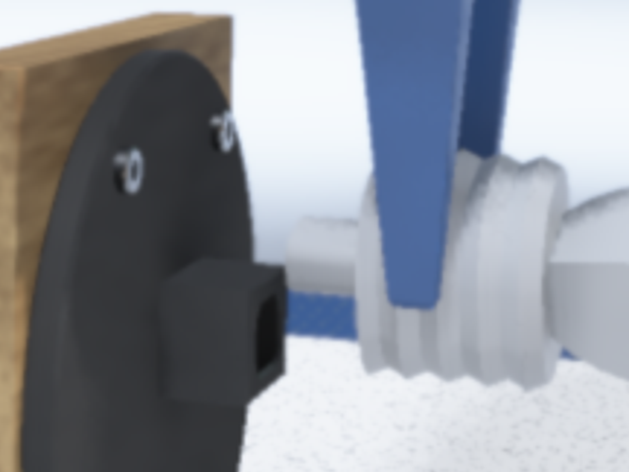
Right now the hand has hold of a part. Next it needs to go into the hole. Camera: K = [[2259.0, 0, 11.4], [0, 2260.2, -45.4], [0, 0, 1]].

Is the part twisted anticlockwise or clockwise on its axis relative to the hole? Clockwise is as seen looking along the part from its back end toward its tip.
Anticlockwise
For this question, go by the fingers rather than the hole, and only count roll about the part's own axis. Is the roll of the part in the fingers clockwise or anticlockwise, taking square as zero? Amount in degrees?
17.5 deg anticlockwise
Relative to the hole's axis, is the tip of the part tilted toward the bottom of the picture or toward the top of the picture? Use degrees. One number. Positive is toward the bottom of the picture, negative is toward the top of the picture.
0.1
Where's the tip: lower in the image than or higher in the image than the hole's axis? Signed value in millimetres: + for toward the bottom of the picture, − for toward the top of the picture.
-12.8
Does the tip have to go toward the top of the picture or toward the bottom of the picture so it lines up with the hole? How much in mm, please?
12.8 mm down
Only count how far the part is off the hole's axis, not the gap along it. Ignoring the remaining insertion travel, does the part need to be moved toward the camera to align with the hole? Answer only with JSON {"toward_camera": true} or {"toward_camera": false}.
{"toward_camera": true}
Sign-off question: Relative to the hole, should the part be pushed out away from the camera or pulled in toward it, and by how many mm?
In toward the camera, 6.6 mm
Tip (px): [295, 252]
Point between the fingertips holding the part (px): [440, 283]
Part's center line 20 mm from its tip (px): [423, 263]
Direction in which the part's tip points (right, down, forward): [-0.93, -0.03, 0.36]
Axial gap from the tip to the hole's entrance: 1.4 mm
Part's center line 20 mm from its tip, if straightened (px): [423, 263]
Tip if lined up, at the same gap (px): [278, 335]
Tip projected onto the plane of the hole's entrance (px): [286, 252]
